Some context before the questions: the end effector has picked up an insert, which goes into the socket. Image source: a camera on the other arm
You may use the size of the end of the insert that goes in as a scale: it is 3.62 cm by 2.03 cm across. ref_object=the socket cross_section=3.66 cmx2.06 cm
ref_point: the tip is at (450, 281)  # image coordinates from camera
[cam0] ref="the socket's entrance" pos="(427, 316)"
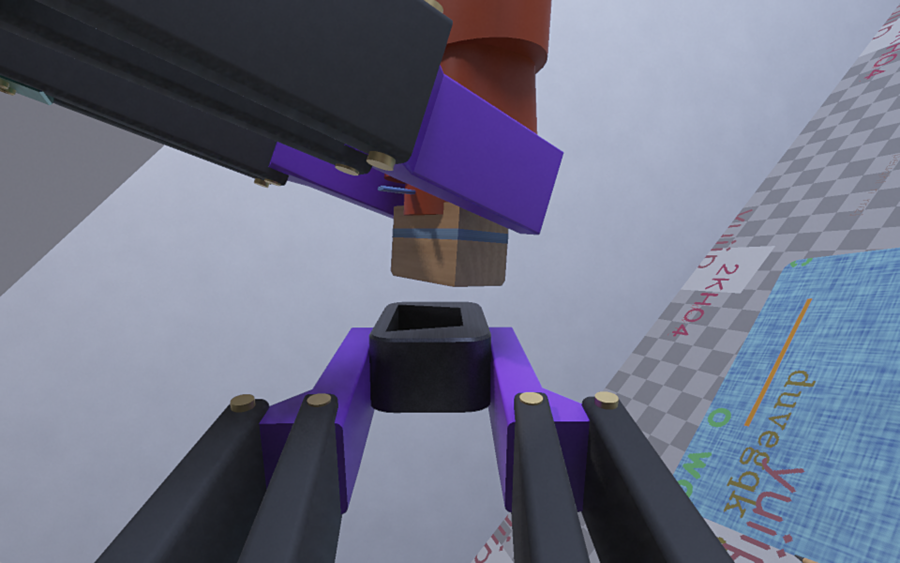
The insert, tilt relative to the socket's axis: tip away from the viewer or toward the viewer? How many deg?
toward, 4.7°
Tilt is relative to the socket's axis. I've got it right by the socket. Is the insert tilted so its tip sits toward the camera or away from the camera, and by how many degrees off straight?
Tip toward the camera, 4.7°
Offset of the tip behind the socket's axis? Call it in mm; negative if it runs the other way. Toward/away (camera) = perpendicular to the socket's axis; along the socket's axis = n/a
-4.7
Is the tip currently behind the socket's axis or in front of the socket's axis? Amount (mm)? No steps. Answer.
in front, 4.7 mm
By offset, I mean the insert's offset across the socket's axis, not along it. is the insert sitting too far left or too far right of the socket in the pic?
too far right
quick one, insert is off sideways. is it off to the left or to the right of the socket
to the right
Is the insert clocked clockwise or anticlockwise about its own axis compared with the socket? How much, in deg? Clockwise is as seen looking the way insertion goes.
anticlockwise, 31.6°
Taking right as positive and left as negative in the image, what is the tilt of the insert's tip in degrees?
-3.8°
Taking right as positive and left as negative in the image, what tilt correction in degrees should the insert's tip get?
3.8°
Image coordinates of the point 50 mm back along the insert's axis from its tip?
(461, 103)
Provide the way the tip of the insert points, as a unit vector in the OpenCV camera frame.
[-0.06, 1.00, 0.06]
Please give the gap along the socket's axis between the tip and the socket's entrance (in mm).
11.1 mm
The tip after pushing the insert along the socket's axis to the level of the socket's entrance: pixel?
(450, 319)
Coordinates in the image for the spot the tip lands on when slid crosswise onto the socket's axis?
(426, 279)
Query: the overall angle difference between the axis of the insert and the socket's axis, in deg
6.0°
